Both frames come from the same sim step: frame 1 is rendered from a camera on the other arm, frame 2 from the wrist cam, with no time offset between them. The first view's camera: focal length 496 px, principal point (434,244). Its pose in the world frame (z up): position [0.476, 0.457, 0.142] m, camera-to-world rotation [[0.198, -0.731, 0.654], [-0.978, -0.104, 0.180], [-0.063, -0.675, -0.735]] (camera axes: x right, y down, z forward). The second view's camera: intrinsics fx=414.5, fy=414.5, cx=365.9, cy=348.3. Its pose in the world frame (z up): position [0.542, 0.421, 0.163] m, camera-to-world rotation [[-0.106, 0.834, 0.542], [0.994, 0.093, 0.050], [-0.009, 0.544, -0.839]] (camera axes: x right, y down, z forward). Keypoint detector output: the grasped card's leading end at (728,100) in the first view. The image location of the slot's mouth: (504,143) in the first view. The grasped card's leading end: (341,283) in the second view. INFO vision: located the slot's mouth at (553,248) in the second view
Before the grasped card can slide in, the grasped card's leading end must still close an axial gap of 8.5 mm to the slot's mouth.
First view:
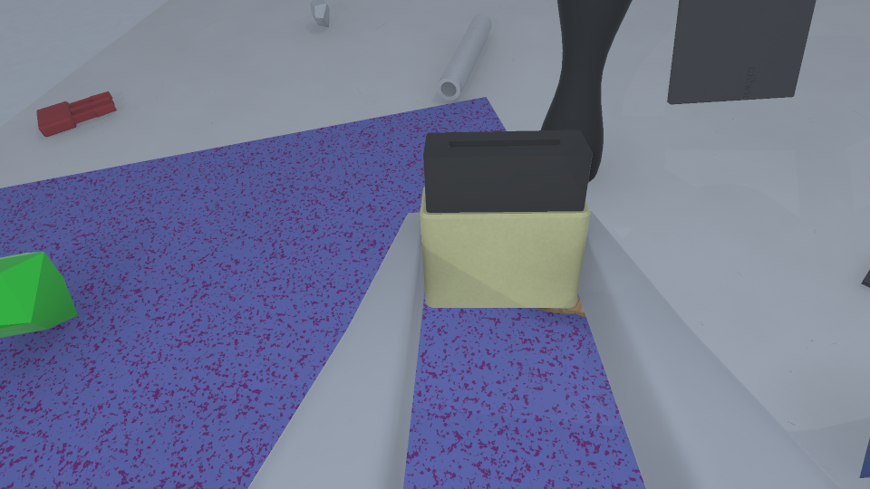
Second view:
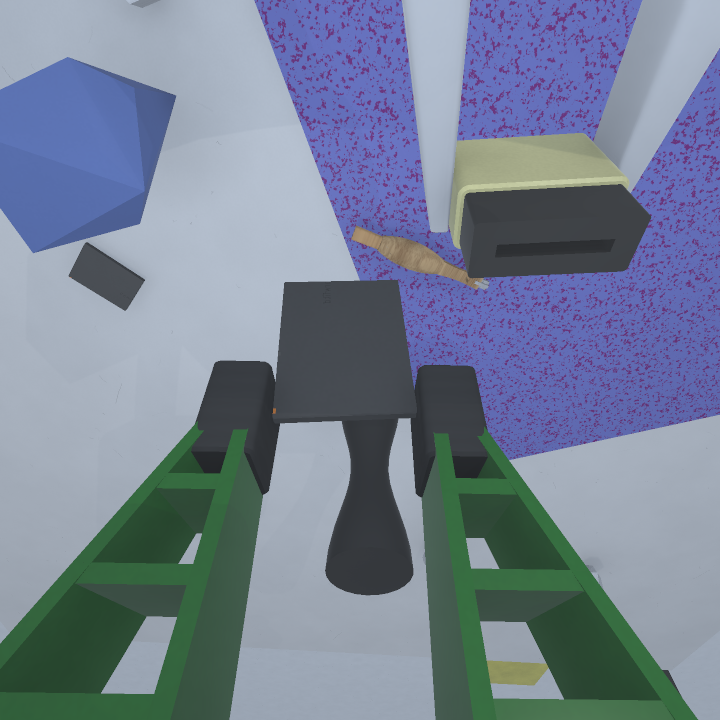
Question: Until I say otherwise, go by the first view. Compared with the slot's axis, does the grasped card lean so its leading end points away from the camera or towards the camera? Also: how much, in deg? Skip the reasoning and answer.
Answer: 5° towards
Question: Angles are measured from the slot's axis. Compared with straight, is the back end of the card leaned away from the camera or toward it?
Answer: Away from the camera
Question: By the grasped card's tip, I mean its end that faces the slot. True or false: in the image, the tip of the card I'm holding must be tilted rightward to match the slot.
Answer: False
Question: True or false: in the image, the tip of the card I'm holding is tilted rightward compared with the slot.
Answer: True
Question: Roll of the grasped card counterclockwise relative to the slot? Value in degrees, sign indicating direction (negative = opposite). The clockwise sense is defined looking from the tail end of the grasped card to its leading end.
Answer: -5
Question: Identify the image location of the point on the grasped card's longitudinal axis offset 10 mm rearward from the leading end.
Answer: (737,49)
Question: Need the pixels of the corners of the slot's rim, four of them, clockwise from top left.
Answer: (449,141), (560,139), (562,145), (448,147)
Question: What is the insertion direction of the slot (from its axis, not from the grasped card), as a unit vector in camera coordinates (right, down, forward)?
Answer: [0.04, 0.83, 0.56]
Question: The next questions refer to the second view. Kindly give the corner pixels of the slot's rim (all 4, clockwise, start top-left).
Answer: (497,244), (615,238), (610,252), (494,257)
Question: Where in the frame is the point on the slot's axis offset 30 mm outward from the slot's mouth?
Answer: (606,346)
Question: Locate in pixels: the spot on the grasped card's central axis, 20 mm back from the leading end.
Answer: (343,360)
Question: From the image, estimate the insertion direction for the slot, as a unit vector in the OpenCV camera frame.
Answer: [0.01, -0.72, 0.69]
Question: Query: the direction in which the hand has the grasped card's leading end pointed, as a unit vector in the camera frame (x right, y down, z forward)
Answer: [-0.06, -0.80, 0.60]
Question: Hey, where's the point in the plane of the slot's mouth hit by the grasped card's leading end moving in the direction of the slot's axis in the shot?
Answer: (343,260)
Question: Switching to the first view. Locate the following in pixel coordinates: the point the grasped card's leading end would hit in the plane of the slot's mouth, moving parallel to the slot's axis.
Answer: (717,138)
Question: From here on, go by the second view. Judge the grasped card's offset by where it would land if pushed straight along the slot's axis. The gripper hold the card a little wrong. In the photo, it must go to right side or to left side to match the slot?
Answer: Right side
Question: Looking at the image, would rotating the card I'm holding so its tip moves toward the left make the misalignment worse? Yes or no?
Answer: Yes
